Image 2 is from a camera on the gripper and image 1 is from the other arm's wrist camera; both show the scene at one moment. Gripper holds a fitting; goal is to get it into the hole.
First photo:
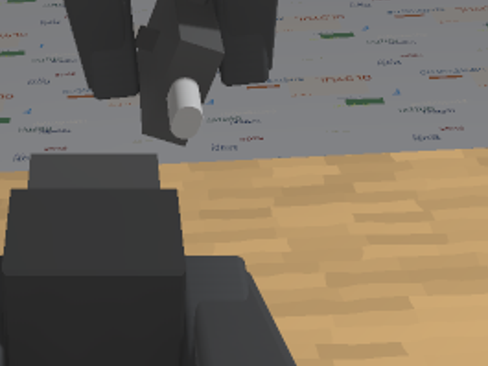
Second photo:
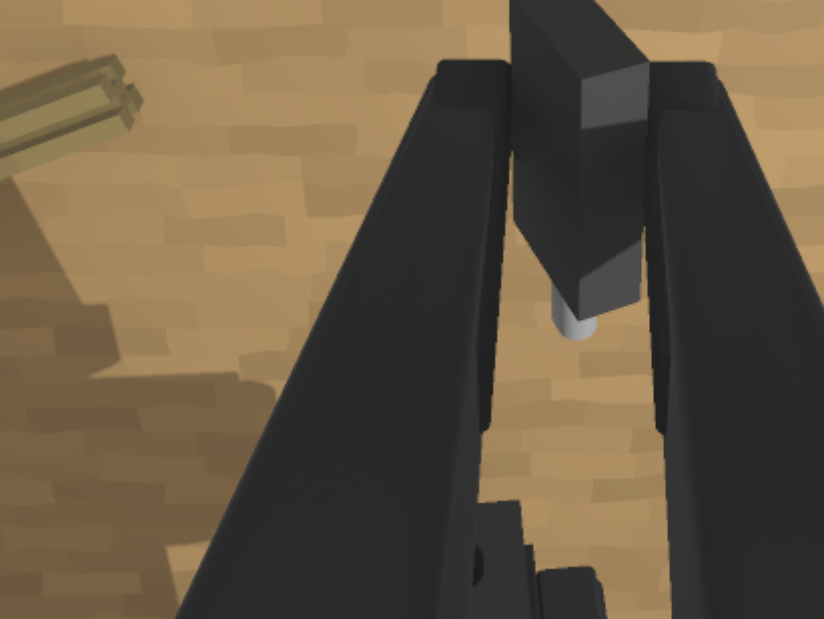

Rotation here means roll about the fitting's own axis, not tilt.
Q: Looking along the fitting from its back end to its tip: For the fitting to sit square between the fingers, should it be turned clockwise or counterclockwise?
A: clockwise
